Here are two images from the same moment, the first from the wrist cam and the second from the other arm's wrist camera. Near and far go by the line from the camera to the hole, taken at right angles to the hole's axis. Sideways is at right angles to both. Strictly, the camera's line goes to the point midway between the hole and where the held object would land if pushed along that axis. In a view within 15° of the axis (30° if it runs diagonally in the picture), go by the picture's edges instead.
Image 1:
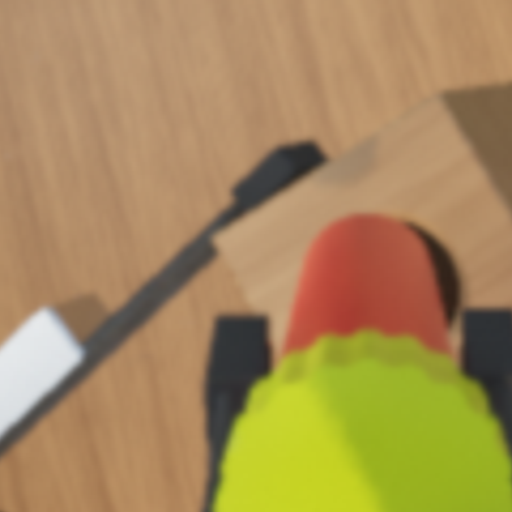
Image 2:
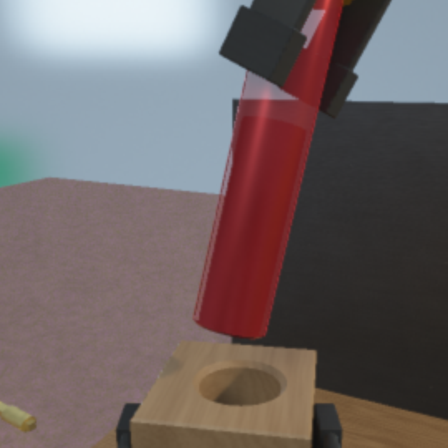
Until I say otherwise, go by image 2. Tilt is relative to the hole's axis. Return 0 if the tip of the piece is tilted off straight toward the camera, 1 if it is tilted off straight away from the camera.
0
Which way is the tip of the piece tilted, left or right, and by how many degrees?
Left, 12 degrees
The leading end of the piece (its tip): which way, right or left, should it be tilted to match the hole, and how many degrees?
Right, 12°
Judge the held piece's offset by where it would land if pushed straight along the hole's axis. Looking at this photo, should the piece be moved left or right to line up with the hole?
It should be moved right.
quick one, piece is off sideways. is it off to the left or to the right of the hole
to the left
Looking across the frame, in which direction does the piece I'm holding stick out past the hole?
To the left.
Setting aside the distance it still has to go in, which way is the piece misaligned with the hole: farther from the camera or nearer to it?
Farther
